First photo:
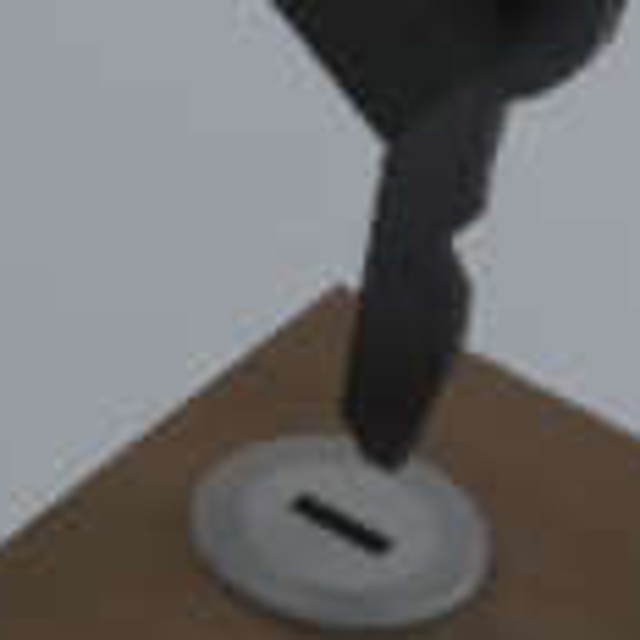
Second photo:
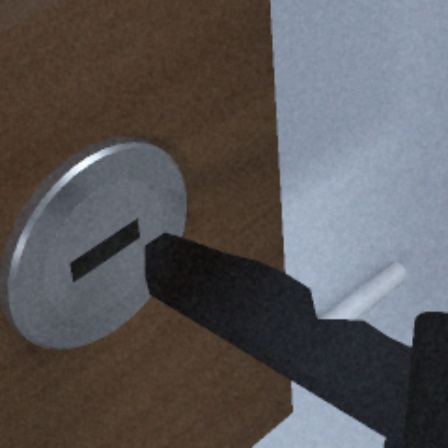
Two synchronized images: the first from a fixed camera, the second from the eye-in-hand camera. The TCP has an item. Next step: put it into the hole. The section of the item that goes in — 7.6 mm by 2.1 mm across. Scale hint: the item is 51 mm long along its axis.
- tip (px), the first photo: [387, 461]
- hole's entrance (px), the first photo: [340, 525]
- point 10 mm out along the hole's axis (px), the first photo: [360, 413]
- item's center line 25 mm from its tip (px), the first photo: [443, 150]
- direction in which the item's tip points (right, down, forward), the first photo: [-0.07, 0.84, 0.55]
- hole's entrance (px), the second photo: [105, 249]
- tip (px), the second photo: [157, 248]
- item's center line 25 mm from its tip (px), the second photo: [369, 372]
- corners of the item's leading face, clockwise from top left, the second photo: [145, 245], [165, 232], [169, 250], [149, 264]
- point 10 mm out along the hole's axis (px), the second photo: [187, 300]
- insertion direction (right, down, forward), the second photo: [-0.82, -0.46, 0.35]
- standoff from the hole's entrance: 5.2 mm
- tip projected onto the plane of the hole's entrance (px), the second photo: [114, 222]
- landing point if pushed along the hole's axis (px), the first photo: [376, 519]
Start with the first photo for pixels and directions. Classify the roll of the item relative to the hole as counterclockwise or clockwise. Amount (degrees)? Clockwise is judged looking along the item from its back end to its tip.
counterclockwise, 1 deg
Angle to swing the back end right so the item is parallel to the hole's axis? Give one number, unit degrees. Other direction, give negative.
0
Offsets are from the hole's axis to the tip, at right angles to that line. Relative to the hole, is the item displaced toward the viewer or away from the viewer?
Away from the viewer
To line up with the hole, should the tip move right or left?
left
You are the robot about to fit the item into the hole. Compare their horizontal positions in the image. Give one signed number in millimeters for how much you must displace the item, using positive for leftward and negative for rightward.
+2.4 mm
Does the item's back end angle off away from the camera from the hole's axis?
yes
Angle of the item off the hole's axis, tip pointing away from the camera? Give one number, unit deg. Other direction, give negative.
-5
